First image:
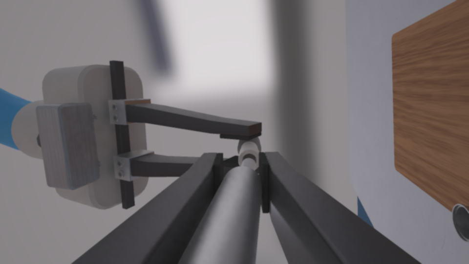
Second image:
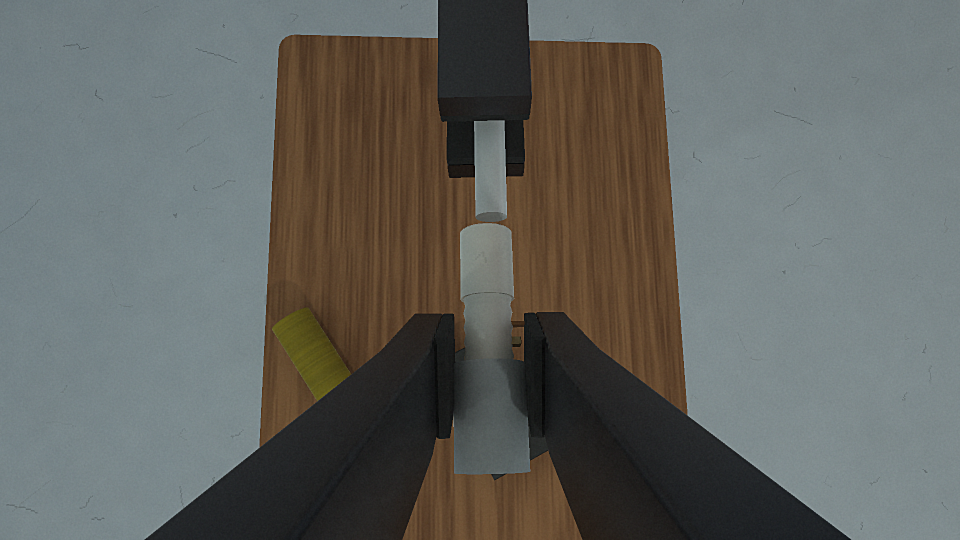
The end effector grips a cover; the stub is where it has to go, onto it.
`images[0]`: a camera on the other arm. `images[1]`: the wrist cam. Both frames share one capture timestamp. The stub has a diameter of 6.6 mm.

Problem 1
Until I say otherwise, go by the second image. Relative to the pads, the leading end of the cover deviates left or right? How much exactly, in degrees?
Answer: Left, 1°

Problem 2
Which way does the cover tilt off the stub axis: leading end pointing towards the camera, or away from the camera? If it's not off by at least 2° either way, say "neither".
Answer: Away

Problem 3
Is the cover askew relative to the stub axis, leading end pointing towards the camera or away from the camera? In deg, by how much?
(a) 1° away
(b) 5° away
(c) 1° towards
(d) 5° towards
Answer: b

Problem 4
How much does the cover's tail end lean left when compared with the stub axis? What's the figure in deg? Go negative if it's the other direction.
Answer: 0

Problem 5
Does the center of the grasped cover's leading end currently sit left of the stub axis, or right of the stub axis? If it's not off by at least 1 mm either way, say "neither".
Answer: Left

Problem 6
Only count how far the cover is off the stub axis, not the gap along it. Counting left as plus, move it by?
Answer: -1.2 mm
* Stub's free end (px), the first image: x=248, y=164
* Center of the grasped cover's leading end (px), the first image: x=249, y=160
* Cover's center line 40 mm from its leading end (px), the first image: x=249, y=145
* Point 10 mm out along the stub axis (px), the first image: x=250, y=159
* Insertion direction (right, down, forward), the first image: [-0.13, 0.15, -0.98]
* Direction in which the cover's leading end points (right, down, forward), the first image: [-0.05, 0.14, -0.99]
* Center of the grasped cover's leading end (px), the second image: x=485, y=232
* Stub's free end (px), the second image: x=491, y=217
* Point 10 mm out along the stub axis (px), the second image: x=492, y=263
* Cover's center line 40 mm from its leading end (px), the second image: x=491, y=432
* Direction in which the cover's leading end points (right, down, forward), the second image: [-0.02, -0.95, 0.31]
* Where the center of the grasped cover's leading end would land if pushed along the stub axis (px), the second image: x=485, y=217
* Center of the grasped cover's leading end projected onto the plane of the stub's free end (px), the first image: x=248, y=162

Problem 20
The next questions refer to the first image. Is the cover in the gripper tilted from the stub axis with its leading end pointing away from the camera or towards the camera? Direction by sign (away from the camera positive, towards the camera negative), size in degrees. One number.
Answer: -2

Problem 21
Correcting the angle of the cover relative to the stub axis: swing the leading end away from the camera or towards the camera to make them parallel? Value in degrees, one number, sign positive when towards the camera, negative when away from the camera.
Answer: -2
